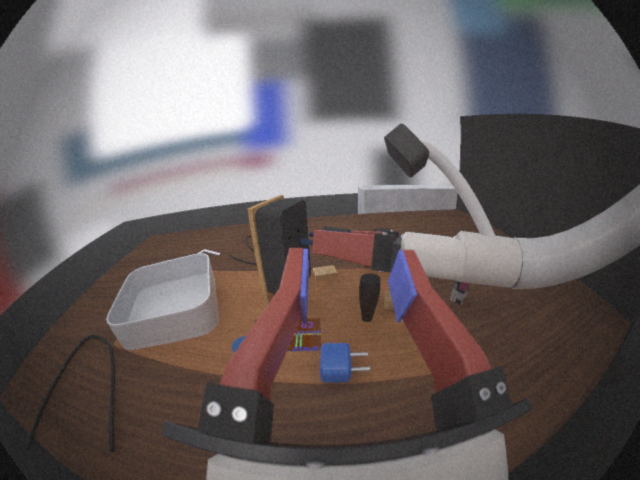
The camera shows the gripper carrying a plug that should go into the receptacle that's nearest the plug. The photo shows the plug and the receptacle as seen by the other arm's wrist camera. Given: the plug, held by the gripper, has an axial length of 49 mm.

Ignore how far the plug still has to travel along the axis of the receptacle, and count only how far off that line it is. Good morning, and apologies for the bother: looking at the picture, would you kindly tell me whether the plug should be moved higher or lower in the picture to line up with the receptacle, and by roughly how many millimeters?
Higher, by 1.9 mm

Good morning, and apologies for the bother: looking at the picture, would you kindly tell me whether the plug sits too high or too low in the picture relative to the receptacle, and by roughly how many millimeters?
Too low, by 1.9 mm

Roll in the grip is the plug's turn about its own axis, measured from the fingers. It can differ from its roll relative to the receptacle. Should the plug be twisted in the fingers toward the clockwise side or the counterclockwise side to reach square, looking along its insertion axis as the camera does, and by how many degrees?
the clockwise side, 18 degrees

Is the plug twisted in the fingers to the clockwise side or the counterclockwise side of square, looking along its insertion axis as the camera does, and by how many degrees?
the counterclockwise side, 18 degrees
